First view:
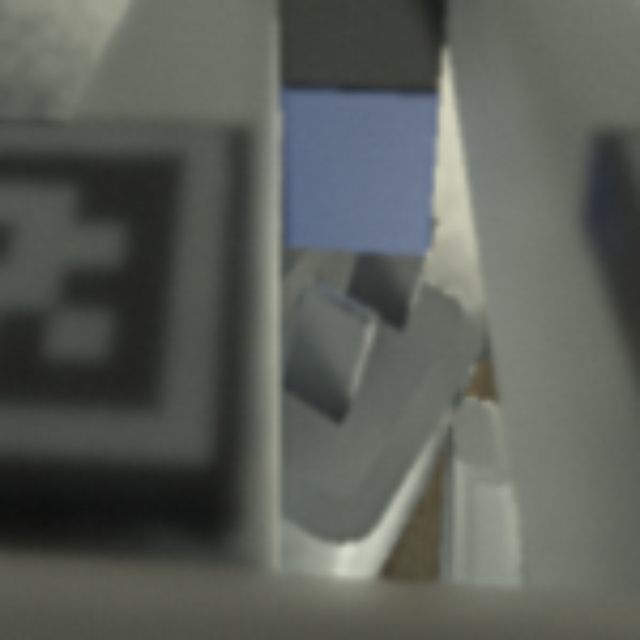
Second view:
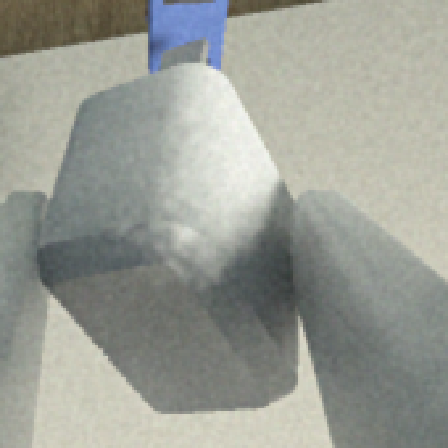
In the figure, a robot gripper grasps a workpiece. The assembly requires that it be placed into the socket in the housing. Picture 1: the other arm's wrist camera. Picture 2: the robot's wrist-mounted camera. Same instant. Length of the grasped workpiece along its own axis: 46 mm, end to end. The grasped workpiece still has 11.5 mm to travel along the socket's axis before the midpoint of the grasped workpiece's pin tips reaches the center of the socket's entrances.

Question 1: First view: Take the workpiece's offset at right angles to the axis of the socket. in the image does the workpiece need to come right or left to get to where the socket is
left
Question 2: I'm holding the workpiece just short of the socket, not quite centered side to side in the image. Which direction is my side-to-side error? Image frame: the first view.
Rightward.
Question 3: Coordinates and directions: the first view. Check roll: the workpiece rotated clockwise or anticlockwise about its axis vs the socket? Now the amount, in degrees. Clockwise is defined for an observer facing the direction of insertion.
28 degrees anticlockwise
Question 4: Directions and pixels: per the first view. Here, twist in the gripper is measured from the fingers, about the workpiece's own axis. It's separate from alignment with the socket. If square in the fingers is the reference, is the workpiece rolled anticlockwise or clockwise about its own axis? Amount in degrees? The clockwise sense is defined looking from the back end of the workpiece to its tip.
28 degrees anticlockwise
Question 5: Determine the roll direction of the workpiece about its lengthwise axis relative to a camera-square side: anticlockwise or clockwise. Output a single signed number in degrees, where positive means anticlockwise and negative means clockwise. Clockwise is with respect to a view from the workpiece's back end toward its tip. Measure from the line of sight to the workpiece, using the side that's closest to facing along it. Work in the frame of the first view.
15
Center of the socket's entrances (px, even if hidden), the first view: [355, 163]
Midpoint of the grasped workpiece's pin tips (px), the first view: [375, 251]
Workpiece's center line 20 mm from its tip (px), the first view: [338, 380]
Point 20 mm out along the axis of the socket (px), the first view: [352, 314]
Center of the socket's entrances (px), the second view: [187, 31]
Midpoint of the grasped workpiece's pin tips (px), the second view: [204, 80]
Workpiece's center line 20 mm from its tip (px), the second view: [189, 177]
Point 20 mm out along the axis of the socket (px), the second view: [194, 115]
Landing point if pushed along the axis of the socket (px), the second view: [199, 34]
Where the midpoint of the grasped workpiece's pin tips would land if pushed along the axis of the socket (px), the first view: [379, 159]
